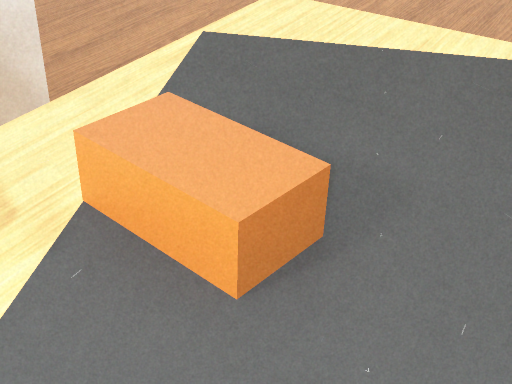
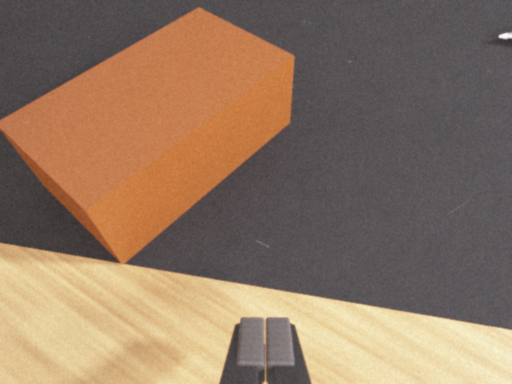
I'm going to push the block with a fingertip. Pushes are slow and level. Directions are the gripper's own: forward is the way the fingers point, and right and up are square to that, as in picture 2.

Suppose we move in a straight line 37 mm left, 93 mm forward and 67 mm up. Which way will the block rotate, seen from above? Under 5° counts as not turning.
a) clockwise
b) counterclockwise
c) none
b

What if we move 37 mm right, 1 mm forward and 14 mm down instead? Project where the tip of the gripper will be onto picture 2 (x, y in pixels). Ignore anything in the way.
(380, 361)

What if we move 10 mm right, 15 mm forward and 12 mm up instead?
(294, 268)
